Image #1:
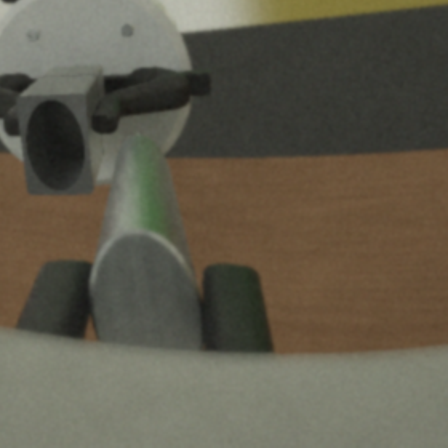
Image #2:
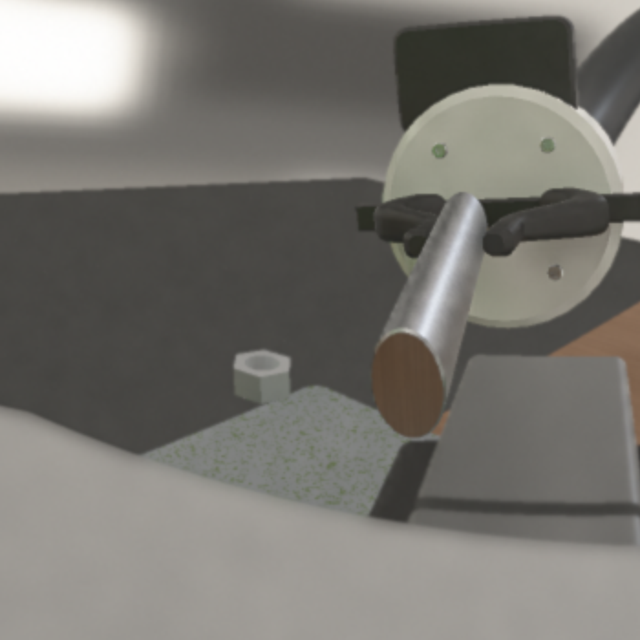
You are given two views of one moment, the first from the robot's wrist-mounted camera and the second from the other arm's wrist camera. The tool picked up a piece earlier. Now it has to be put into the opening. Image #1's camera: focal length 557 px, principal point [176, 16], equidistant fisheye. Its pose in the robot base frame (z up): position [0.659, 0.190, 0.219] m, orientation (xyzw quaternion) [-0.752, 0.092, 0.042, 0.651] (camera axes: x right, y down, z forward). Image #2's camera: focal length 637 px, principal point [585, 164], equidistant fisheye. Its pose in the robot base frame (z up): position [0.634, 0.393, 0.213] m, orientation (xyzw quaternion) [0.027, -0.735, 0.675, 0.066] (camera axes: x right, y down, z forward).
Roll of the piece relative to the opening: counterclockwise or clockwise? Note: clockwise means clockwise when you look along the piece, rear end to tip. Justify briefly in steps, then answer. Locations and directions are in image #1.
Across its tip, its midline runs from [118, 185] to [169, 178]
Matched to the opening, that would run from [118, 183] to [169, 180]
So it's rolled about 5° counterclockwise
Answer: counterclockwise
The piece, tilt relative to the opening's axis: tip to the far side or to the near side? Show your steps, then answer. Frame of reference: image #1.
Tip at [143, 182]
50 mm back along its center line: [146, 269]
If it were straight, that would be at [135, 309]
The difference has a component of 40.3 px to the near side
At about 6.09 px/mm, that's 40.3 / 6.09 = 6.6 mm
Its rear end leans asin(6.6 / 50) = 8° that way, so its tip points to the far side
Answer: far side
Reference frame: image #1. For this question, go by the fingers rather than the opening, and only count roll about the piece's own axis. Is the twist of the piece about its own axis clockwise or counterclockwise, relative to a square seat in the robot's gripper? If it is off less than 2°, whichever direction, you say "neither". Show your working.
Across its tip, its midline runs from [118, 185] to [169, 178]
Square in the fingers, that would run from [117, 182] to [169, 182]
So it's rolled about 9° counterclockwise
Answer: counterclockwise
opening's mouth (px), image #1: [55, 146]
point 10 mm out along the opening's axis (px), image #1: [47, 158]
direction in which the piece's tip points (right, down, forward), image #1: [-0.06, 0.06, 1.00]
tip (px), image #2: [407, 388]
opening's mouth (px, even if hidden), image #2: [549, 455]
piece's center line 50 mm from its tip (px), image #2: [453, 257]
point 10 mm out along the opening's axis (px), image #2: [552, 413]
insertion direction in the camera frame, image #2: [0.00, 0.15, -0.99]
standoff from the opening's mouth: 20.6 mm
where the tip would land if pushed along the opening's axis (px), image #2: [367, 462]
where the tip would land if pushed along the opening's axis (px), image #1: [145, 153]
